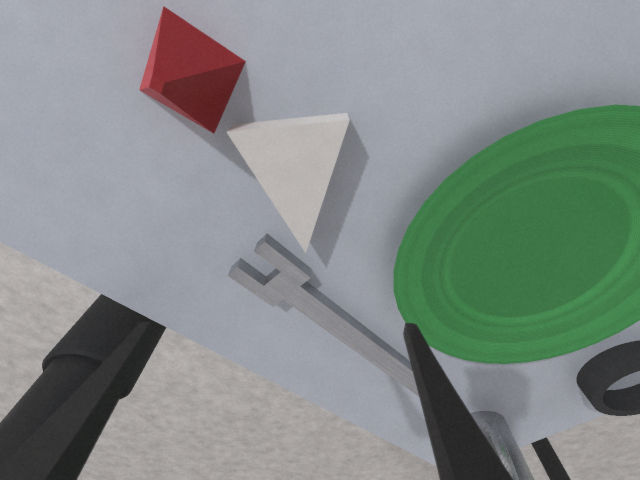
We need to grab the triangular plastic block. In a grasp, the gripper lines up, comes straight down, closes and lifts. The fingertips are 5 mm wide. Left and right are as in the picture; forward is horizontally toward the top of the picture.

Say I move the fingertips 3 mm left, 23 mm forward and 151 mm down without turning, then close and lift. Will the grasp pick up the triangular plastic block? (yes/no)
no

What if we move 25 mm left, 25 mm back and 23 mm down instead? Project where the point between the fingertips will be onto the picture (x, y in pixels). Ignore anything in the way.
(226, 326)

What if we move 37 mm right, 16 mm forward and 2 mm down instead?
(409, 283)

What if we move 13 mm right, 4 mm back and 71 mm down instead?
(321, 223)

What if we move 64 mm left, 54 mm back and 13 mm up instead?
(102, 461)

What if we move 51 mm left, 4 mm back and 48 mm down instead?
(174, 247)

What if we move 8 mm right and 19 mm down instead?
(306, 285)

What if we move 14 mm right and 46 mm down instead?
(324, 242)

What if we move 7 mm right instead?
(302, 327)
